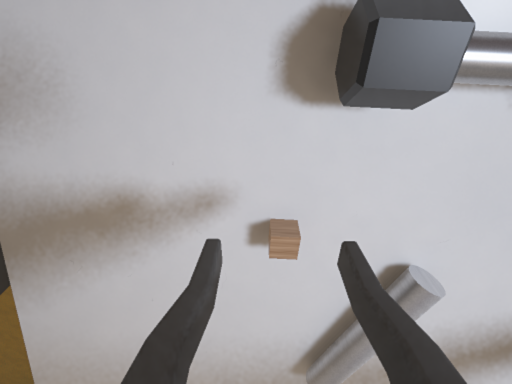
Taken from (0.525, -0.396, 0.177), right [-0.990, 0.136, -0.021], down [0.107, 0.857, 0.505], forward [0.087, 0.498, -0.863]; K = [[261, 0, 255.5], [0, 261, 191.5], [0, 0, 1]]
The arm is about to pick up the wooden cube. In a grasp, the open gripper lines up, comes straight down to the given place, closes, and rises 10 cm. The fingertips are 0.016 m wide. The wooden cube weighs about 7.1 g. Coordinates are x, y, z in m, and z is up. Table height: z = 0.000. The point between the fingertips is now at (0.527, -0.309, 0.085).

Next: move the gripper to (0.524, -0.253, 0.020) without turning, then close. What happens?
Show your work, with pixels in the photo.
Open fingertips: (251, 246) and (321, 247)
Their height above the table: 0.020 m
Way in: clear.
The fingers overlap it by 0.003 m from their tips.
Width at the pads: 0.022 m
Once gripped, the pads press on it head-on.
Weight: about 7.1 g
Center of mass: (283, 238), 0.001 m horizontally from the middle of where it's gripped
The pads can hold that.
Answer: It's held firmly, and lifts cleanly.
